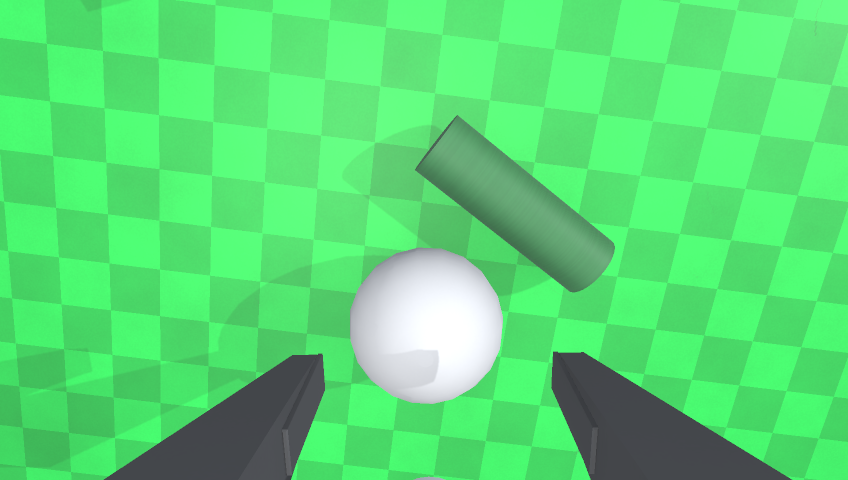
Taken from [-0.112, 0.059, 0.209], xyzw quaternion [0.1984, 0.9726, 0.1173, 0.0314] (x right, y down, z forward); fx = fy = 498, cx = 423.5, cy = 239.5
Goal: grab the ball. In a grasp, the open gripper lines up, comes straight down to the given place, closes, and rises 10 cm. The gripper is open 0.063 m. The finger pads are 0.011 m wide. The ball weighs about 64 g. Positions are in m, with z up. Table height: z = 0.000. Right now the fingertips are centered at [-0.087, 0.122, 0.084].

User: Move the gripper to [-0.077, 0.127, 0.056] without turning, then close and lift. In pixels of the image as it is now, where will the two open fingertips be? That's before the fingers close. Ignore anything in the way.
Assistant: [322, 351] and [510, 350]

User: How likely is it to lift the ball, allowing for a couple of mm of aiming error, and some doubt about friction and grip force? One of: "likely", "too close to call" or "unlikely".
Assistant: unlikely

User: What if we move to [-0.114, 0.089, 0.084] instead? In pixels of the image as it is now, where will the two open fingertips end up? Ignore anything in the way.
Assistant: [361, 224] and [607, 221]

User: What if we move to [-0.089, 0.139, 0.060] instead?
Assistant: [366, 376] and [557, 374]

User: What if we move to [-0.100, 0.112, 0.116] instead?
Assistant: [324, 384] and [632, 381]
